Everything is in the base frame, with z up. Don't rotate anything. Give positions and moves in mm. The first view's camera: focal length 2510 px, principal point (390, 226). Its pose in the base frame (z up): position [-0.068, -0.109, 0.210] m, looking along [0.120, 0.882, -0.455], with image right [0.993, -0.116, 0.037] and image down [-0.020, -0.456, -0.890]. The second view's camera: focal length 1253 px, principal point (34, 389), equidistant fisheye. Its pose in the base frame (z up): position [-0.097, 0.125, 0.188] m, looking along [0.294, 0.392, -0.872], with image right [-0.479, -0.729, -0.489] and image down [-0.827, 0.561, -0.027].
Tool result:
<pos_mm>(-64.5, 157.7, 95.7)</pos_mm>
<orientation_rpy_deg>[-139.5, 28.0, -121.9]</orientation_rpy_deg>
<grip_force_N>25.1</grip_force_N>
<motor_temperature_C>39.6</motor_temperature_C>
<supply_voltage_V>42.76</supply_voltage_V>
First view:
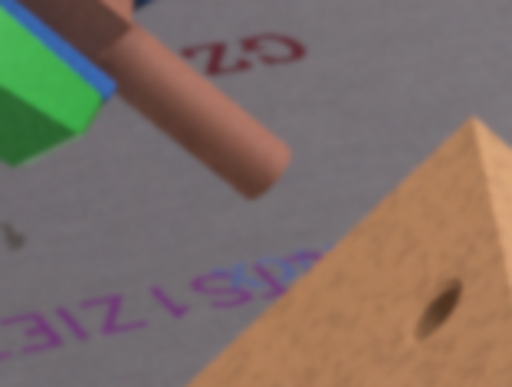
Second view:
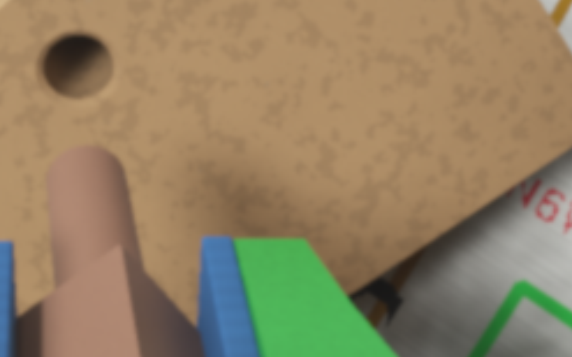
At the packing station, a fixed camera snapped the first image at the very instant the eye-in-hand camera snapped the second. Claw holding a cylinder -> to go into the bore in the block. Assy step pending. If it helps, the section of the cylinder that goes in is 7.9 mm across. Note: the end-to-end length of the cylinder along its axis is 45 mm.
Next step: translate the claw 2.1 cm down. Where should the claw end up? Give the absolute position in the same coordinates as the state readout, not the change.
(-64.5, 157.7, 74.7)
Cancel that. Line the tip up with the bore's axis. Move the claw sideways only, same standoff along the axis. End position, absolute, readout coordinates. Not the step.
(-64.5, 157.7, 95.7)
